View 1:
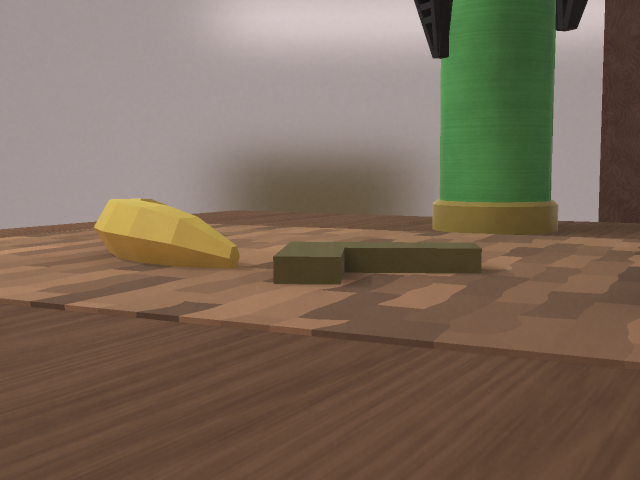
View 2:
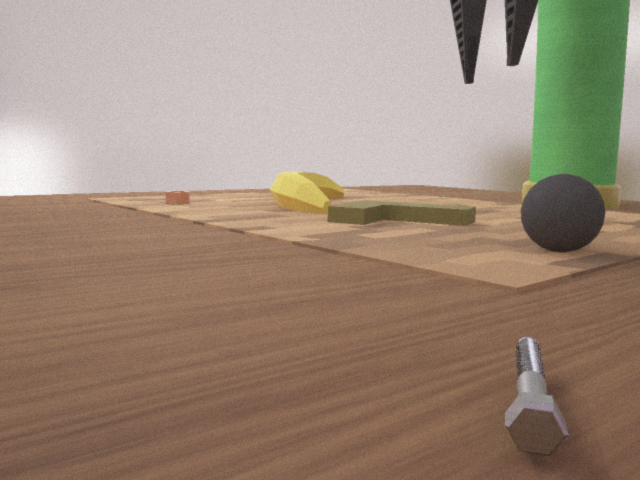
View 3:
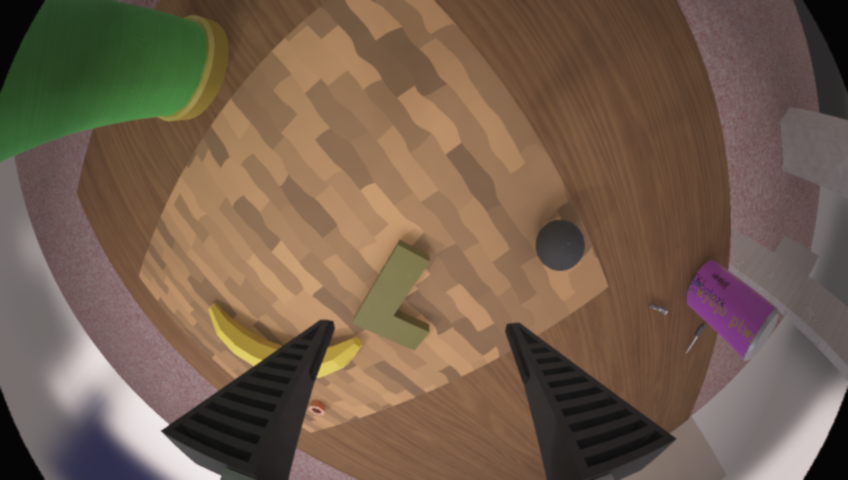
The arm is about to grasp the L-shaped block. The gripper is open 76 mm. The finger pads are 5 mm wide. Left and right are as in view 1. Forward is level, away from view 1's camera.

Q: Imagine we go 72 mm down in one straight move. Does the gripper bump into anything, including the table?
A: No
